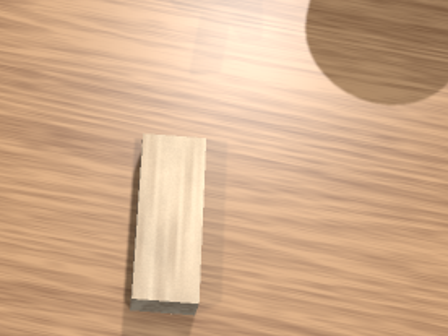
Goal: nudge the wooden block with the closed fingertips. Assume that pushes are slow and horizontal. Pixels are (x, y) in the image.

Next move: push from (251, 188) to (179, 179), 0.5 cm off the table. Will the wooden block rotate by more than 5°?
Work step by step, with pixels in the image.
In the image, it goes mostly left.
The center of mass is at (168, 223).
The push's line passes above the center of mass.
Pushing left, above the center of mass, turns it counterclockwise.
Answer: Yes.
